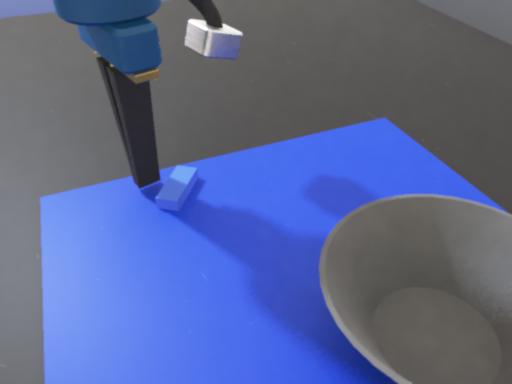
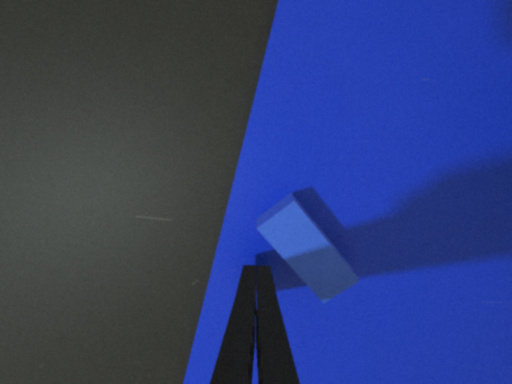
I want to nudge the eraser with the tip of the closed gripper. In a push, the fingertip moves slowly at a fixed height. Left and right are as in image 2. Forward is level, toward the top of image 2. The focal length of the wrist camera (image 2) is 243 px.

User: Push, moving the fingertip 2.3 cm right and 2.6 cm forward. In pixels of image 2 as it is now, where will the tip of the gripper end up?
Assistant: (304, 237)

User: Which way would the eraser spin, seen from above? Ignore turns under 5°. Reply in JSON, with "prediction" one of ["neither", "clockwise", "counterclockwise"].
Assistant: {"prediction": "clockwise"}

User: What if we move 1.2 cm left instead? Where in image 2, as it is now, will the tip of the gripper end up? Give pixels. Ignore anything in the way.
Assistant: (232, 284)

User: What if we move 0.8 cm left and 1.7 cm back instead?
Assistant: (240, 311)

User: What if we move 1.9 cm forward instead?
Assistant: (256, 250)

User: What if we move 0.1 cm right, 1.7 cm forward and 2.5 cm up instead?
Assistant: (258, 289)

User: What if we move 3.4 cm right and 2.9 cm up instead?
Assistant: (344, 334)
